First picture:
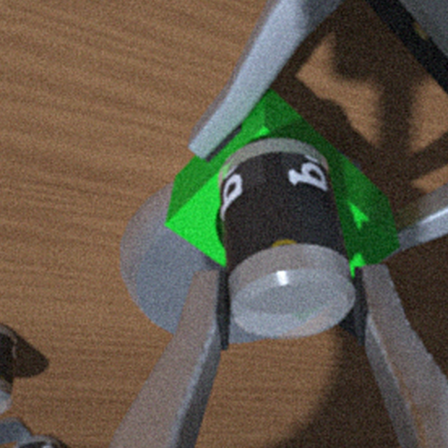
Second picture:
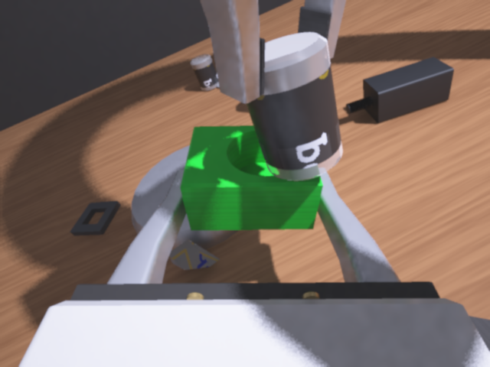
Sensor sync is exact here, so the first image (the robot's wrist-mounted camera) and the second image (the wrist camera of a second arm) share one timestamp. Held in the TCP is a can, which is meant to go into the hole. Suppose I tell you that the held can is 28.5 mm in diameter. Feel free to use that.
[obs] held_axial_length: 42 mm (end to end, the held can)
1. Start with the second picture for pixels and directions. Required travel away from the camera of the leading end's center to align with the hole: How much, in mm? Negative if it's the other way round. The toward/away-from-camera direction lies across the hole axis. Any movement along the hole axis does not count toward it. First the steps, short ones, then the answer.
The second picture: leading end at (304, 160), hole at (263, 150)
The first picture: leading end at (273, 174), hole at (271, 227)
Let g be the gap along the axis, d the offset away from the second picture's camera, and s the offset to the right in the second picture
s ≈ 16.7 mm
In the second picture it looks -3.4 mm out along the axis: 0.79 g + 0.61 d - 0.05 s = -3.4
In the first picture it looks 0.3 mm across the axis (right is positive): -0.77 d - 0.63 s = 0.3
Solving: g = 7.6 mm, d = -14.1 mm
Final answer: 14.1
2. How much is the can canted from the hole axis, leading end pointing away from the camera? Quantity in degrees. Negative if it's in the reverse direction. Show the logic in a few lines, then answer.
If it were straight, the can would be seen about 51° from end-on
It's seen about 56° from end-on
Its tail end leans 56 - 51 = 5° farther from the camera, so its leading end points closer to the camera
Final answer: -5
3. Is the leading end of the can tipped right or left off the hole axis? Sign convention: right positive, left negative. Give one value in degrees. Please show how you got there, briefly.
Leading end at (304, 160)
30 mm back along its center line: (286, 85)
If it were straight, that would be at (315, 86)
The difference has a component of 28.1 px left
At about 3.18 px/mm, that's 28.1 / 3.18 = 8.8 mm
Its tail end leans asin(8.8 / 30) = 17° that way, so its leading end points right
Final answer: 17
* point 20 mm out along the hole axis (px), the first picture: (271, 270)
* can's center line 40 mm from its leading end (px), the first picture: (293, 305)
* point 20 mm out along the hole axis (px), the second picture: (264, 110)
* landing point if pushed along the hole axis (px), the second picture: (302, 175)
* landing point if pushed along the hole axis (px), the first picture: (273, 159)
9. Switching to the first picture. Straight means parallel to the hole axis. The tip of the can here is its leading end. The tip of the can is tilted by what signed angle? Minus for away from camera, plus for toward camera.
+17°
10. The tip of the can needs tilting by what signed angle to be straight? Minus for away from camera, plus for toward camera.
-17°
